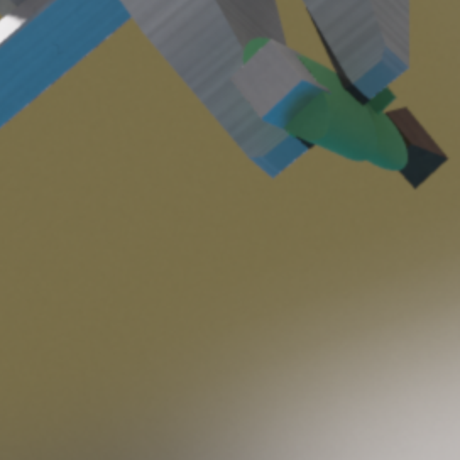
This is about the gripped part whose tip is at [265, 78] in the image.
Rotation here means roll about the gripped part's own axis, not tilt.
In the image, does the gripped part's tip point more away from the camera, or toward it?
Toward
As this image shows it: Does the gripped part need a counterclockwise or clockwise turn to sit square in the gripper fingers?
Clockwise
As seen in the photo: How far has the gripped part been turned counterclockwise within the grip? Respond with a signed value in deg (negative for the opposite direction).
4
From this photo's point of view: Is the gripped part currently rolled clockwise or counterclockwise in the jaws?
Counterclockwise
